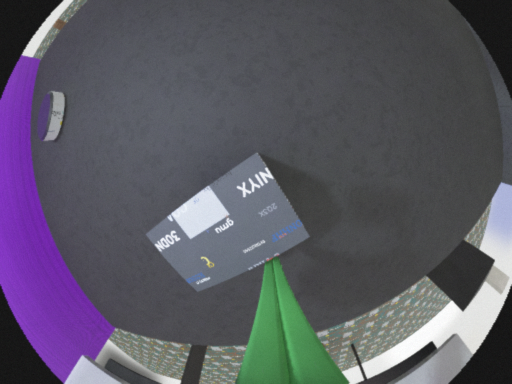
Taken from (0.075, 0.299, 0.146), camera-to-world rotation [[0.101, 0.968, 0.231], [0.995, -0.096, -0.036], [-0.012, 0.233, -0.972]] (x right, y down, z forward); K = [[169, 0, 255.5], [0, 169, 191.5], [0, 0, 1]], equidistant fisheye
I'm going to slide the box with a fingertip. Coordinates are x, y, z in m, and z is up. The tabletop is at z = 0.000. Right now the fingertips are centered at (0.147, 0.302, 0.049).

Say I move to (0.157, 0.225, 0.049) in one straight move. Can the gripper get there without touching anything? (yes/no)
yes
